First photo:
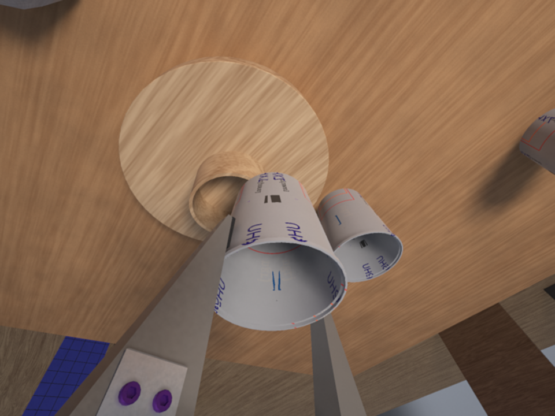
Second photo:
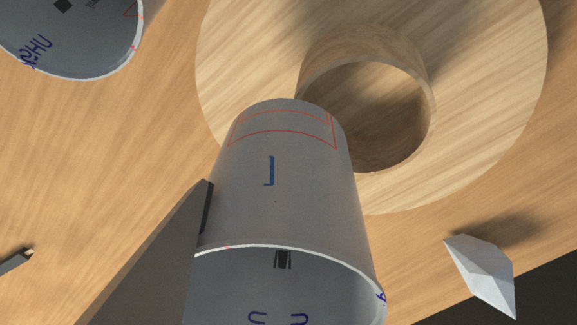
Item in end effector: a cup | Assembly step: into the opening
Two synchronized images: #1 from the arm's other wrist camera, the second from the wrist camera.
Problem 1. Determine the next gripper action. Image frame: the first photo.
Tilt the cup's back end 4 degrees right and 3 degrees farther from the camera, pivoting on its leading end. Move the cup 31.6 mm left and 10.5 mm farther from the camera. Then push it straight in.
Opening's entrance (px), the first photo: (231, 207)
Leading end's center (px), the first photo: (272, 204)
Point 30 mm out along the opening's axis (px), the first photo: (229, 234)
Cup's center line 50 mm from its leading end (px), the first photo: (275, 253)
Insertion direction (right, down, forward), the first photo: [-0.12, -0.61, 0.78]
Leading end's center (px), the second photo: (286, 148)
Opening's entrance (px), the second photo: (361, 122)
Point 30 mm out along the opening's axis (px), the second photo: (363, 166)
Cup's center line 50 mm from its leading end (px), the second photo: (277, 241)
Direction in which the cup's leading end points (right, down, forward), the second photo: [0.05, -0.67, 0.74]
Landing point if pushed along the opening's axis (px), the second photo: (289, 134)
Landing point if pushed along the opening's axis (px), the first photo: (271, 195)
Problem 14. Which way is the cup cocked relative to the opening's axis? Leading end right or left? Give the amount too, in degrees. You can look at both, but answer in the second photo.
Left, 4 degrees
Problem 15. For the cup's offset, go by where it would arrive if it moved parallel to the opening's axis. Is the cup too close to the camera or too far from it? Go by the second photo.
Too far
